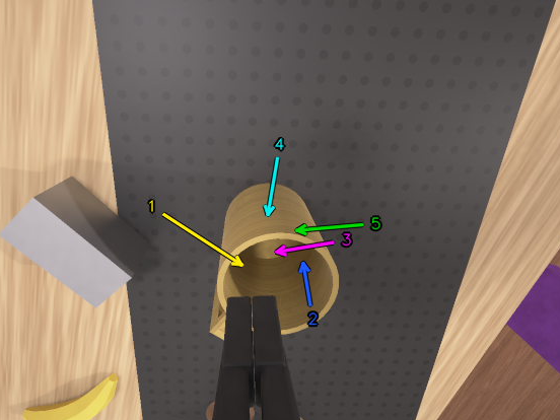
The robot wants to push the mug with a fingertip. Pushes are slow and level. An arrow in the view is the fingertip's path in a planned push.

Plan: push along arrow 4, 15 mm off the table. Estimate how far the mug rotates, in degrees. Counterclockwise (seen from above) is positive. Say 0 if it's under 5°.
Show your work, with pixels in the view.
The push goes from (277, 158) to (267, 214).
In the view, it goes mostly down.
The center of mass is at (265, 251). Projected to the push's height, it's at (263, 237).
The push's line passes through the center of mass.
Pushing down, through the center of mass, slides it with almost no turn.
Answer: 0
